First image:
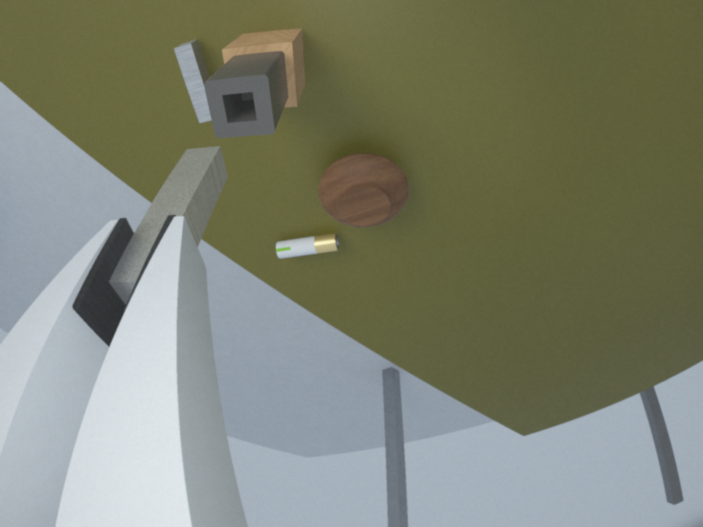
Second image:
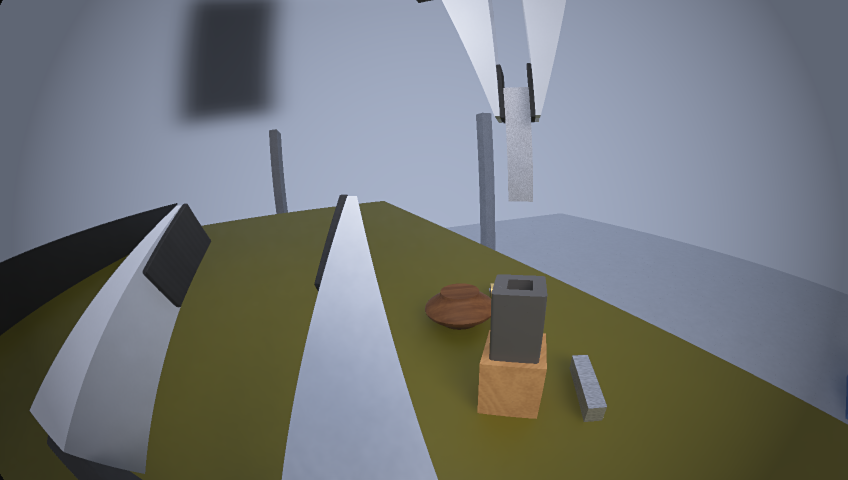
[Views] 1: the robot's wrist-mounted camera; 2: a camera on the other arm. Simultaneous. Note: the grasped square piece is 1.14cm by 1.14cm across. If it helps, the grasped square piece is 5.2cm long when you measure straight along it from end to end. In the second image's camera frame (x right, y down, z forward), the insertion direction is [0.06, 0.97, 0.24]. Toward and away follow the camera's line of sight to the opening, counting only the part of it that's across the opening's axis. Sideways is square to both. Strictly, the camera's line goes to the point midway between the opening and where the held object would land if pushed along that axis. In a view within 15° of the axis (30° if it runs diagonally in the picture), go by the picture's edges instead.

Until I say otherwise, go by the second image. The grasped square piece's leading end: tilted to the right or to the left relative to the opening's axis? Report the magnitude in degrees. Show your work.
Leading end at (521, 200)
50 mm back along its center line: (516, 93)
If it were straight, that would be at (516, 94)
The difference has a component of 0.0 px to the right
At about 2.14 px/mm, that's 0.0 / 2.14 = 0.0 mm
Its tail end leans asin(0.0 / 50) = 0° that way
Final answer: 0 degrees
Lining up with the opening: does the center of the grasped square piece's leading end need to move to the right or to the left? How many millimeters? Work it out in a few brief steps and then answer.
Leading end at (521, 200), opening at (520, 284)
Gap along the axis ≈ 42.4 mm
Pushed straight in, it lands at (519, 284)
Its miss has a component of 1.1 px to the left
Scale that way ≈ 1.96 px/mm
Offset = 1.1 / 1.96 = 0.6 mm
Final answer: right, 0.6 mm
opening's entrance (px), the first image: (239, 107)
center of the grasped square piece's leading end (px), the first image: (207, 163)
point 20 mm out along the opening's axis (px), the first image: (225, 129)
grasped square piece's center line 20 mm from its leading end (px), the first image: (185, 203)
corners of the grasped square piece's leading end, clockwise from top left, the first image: (186, 149), (220, 146), (228, 177), (195, 179)
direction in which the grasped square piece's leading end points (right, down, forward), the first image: [0.00, -0.74, 0.67]
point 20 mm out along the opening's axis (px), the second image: (521, 246)
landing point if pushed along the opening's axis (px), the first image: (241, 108)
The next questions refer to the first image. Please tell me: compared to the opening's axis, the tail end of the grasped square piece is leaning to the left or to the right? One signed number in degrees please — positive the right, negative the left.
0
